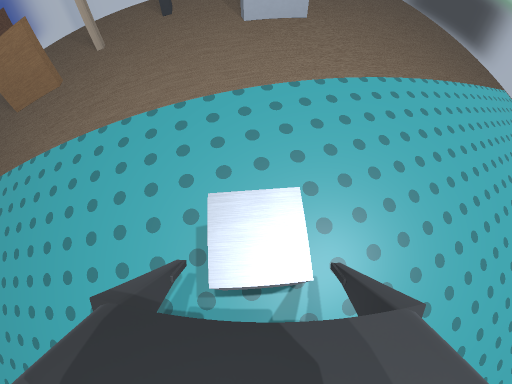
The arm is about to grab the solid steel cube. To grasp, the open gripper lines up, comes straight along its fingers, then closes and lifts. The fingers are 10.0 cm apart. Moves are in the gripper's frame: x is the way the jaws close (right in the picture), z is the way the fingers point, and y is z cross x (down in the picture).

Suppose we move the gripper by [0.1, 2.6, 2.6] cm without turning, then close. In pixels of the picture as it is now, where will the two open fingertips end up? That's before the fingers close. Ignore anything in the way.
[199, 279] and [319, 281]

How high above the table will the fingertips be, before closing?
1.6 cm

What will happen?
It slips out of the fingers as they lift.
